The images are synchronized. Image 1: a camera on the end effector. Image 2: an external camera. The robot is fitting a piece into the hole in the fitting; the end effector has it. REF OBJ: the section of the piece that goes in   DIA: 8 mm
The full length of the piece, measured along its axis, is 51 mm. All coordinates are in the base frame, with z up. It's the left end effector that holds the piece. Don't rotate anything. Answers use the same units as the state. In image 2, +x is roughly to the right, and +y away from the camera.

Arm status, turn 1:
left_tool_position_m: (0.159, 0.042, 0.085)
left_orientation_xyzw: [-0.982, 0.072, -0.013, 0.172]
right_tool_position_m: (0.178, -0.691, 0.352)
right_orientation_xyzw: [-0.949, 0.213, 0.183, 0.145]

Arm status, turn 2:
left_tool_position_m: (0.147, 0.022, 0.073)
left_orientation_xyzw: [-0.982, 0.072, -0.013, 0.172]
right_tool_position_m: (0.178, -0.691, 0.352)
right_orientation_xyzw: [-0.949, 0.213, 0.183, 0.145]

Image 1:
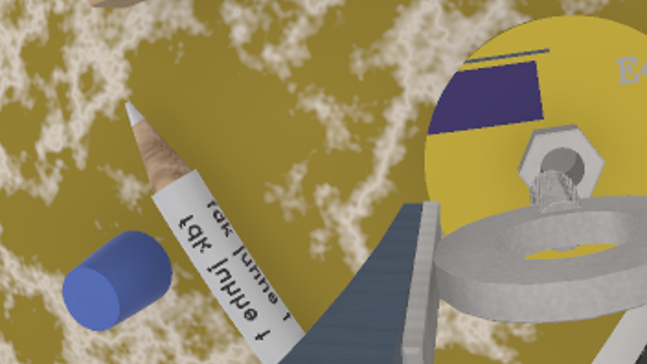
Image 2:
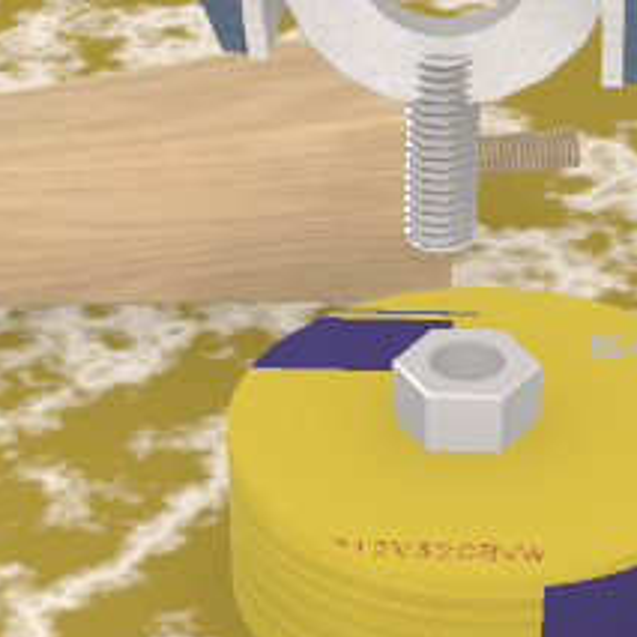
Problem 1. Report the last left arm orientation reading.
[-0.982, 0.072, -0.013, 0.172]
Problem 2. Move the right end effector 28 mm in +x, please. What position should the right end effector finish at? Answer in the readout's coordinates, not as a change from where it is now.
(0.206, -0.691, 0.352)
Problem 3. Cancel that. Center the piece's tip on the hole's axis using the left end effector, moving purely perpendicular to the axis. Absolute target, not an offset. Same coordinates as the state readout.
(0.150, 0.022, 0.073)
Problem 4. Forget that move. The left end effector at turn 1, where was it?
(0.159, 0.042, 0.085)
